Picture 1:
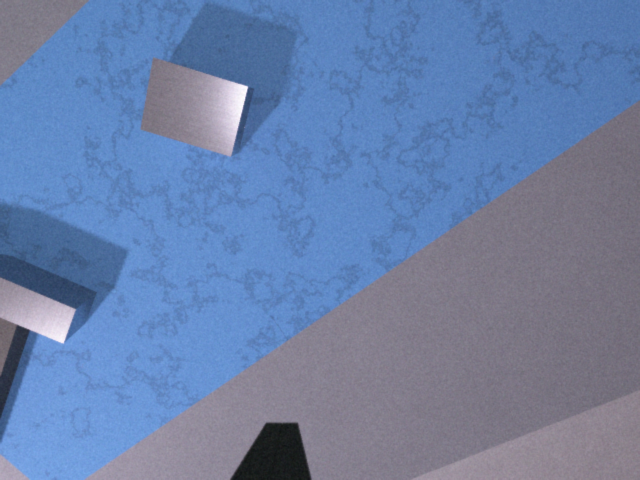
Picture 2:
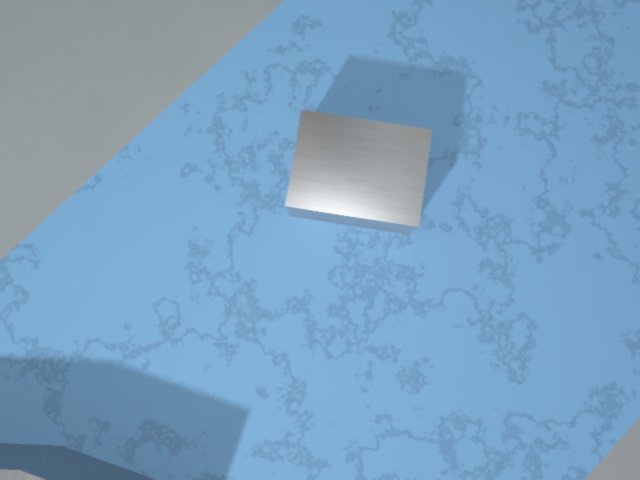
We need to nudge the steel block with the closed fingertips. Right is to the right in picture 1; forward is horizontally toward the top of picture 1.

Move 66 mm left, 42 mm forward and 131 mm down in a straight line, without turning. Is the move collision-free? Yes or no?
Yes
